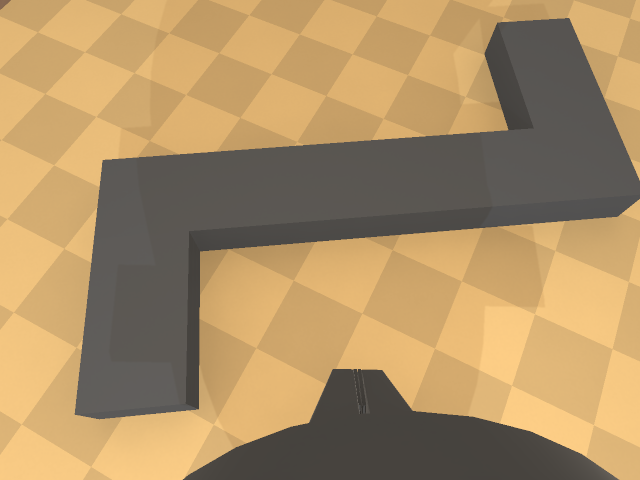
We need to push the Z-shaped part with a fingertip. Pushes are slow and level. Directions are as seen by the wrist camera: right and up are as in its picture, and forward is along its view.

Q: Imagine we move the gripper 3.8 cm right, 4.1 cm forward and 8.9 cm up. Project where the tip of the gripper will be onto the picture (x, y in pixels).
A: [461, 80]

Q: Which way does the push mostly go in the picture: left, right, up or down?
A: up

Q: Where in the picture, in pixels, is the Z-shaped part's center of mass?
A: [368, 189]

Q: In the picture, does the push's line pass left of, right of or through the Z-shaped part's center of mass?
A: Right of it

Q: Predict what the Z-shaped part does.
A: It slides, and turns counterclockwise by about 20° (seen from above).
